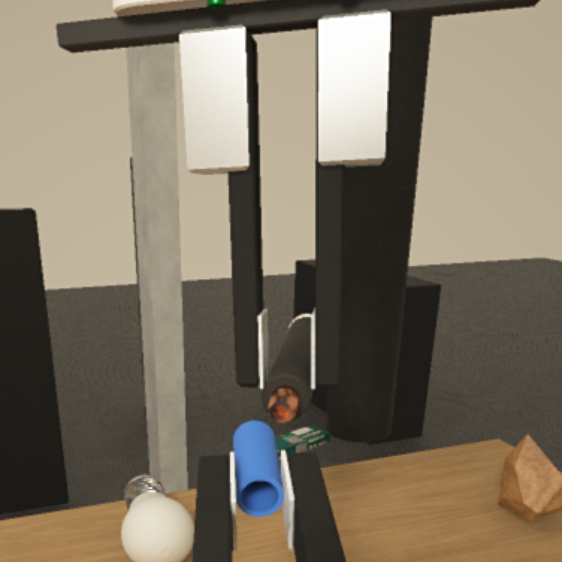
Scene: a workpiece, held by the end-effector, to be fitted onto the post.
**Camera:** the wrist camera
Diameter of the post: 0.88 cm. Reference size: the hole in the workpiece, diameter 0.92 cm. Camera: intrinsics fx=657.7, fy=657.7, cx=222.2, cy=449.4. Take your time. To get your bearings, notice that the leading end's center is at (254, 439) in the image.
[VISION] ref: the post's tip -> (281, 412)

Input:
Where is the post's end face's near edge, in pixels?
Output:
(284, 402)
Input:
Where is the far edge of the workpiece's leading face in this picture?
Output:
(247, 456)
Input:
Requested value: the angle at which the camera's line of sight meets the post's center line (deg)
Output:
22
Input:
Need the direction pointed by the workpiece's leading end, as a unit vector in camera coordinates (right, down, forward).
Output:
[0.00, -0.46, 0.89]
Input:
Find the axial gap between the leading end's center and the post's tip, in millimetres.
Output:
11.4
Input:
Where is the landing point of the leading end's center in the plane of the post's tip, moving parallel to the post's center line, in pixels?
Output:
(259, 424)
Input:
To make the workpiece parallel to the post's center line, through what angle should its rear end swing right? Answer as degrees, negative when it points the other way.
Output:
-12
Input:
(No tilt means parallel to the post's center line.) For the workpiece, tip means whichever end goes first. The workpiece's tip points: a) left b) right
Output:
a
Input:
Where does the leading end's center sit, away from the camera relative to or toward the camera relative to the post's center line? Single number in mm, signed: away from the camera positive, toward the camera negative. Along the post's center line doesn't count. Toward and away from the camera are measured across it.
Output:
6.0
